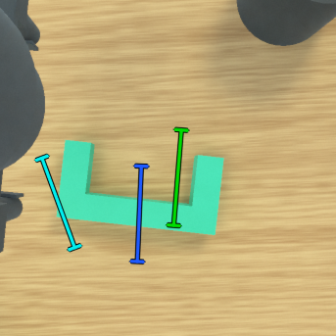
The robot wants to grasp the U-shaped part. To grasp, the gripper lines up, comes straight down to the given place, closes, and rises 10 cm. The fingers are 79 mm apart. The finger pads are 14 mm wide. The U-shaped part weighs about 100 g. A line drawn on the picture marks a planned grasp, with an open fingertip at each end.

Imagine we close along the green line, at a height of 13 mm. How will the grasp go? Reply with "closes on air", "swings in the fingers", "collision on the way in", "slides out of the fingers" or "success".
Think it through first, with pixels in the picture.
Open fingertips: (173, 225) and (181, 130)
Way in: a finger hits the U-shaped part at (166, 228).
Answer: collision on the way in
